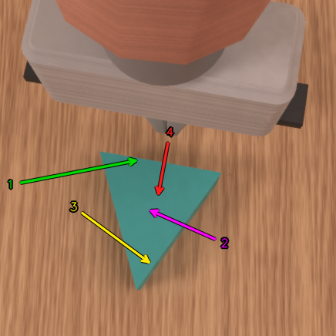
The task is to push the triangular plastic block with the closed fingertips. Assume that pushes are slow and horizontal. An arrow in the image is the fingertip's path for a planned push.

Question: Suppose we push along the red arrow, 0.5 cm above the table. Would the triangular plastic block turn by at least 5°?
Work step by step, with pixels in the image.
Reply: The push goes from (167, 142) to (158, 193).
In the image, it goes mostly down.
The center of mass is at (153, 208).
The push's line passes through the center of mass.
Pushing down, through the center of mass, slides it with almost no turn.
Answer: No
